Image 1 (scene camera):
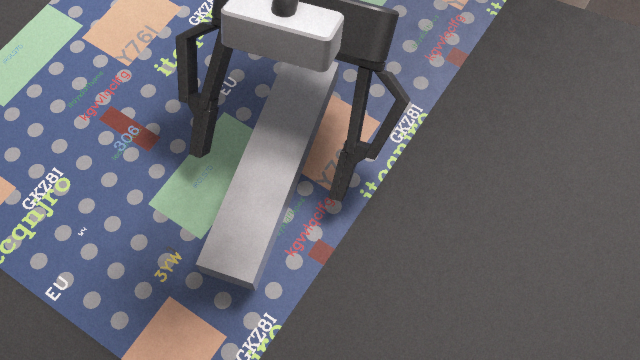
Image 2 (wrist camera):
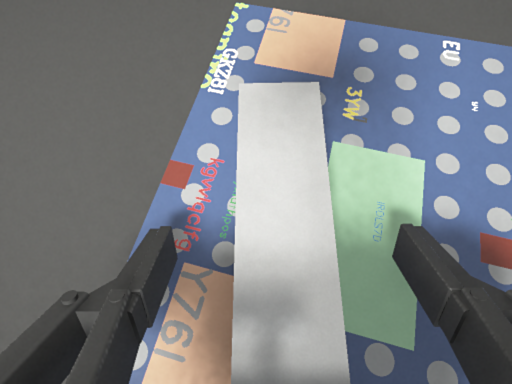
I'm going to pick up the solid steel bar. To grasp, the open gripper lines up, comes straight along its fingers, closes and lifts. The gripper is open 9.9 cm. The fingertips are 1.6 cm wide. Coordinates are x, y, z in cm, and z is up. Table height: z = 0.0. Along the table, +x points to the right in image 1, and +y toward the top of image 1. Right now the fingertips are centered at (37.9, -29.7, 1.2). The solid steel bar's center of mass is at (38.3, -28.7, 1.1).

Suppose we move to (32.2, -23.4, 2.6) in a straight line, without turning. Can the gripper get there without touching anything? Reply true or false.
false
